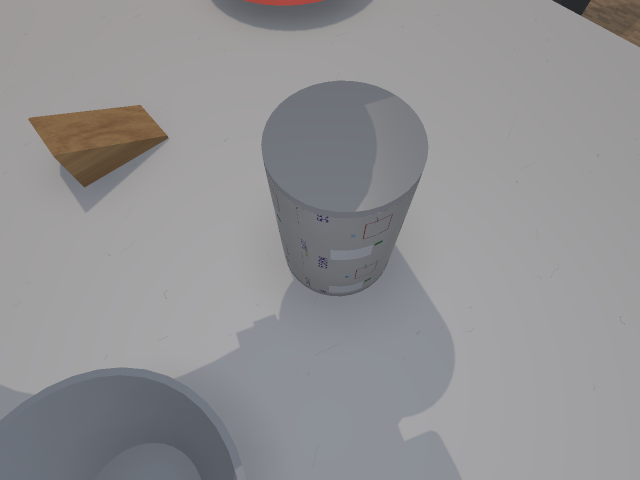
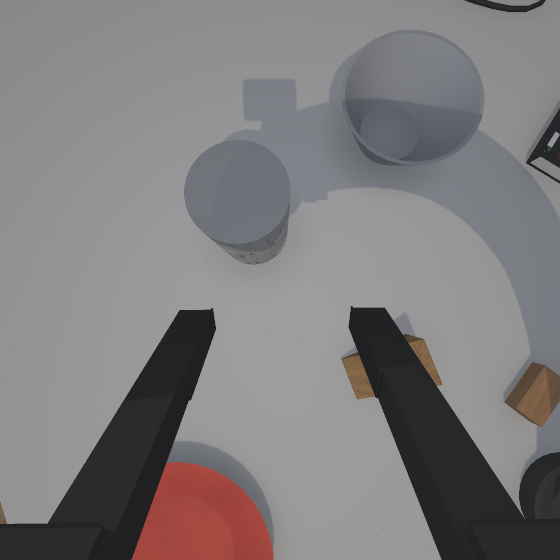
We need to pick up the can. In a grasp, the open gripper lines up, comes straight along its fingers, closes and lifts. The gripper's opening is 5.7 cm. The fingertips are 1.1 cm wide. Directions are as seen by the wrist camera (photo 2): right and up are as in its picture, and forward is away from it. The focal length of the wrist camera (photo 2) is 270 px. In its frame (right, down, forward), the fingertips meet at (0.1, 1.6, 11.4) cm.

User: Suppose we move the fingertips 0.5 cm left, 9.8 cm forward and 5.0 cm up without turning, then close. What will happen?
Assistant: A finger hits the can on the way in.

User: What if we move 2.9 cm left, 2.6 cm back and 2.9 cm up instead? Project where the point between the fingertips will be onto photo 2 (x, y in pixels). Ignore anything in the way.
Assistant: (195, 239)

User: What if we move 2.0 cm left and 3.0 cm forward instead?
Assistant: (245, 309)

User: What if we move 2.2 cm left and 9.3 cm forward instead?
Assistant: (252, 300)

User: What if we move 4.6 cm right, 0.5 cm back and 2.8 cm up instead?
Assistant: (394, 249)
